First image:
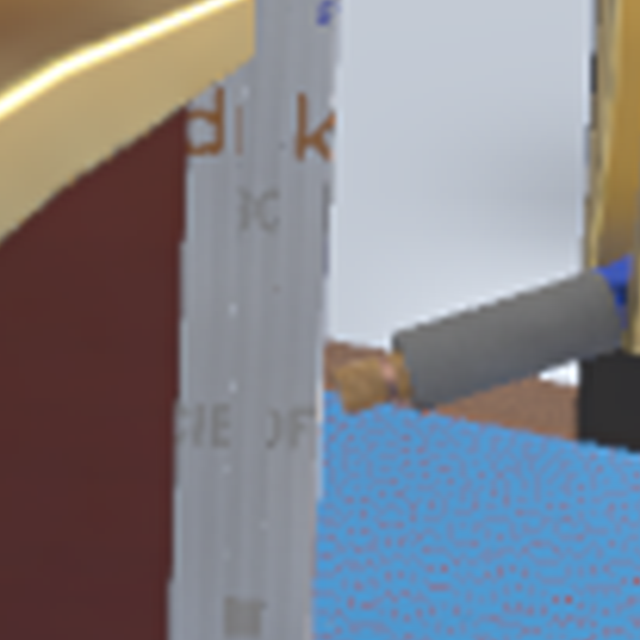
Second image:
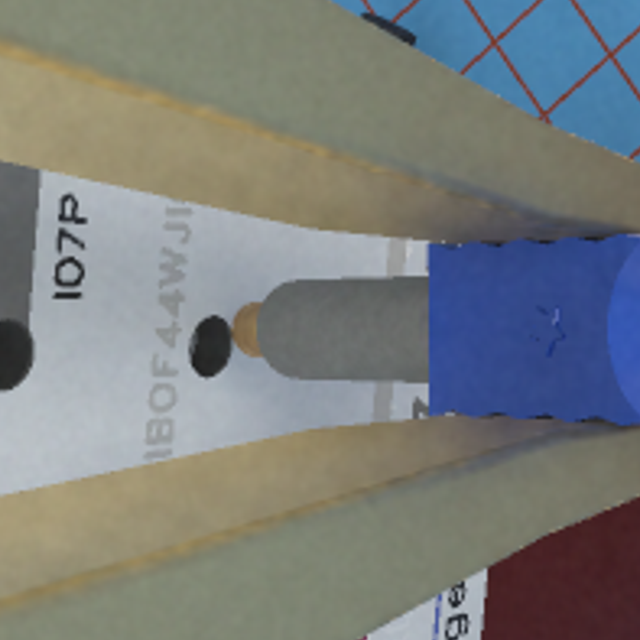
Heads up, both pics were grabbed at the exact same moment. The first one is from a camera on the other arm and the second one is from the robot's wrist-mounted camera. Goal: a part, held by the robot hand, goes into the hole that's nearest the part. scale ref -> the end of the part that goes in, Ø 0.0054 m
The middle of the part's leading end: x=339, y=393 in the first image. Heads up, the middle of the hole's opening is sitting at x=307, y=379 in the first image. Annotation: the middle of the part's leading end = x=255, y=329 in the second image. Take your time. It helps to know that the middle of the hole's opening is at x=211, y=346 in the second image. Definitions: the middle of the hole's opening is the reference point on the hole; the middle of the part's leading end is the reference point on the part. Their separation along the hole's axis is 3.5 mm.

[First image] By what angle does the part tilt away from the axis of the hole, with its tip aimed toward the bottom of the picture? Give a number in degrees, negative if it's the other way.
19
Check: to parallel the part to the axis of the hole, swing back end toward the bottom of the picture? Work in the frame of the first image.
Yes
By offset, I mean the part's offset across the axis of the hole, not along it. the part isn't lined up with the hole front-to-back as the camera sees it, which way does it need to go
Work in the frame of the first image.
forward, toward the camera
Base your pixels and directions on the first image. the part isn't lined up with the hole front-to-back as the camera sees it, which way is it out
back, away from the camera
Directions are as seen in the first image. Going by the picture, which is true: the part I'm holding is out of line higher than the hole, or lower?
lower
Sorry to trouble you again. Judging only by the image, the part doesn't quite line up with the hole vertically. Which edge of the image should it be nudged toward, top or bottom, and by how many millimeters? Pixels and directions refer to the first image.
Top, 1.4 mm
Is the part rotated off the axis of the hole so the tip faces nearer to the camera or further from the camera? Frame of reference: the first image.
Nearer
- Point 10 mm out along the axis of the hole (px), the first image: x=400, y=382
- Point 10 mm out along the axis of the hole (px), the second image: x=296, y=360
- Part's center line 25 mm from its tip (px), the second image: x=416, y=329
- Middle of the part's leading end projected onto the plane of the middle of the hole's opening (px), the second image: x=225, y=324
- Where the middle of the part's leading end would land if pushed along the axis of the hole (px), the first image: x=307, y=391
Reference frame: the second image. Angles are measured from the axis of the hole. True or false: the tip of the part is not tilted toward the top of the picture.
True
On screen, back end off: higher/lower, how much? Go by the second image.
Higher, 5°
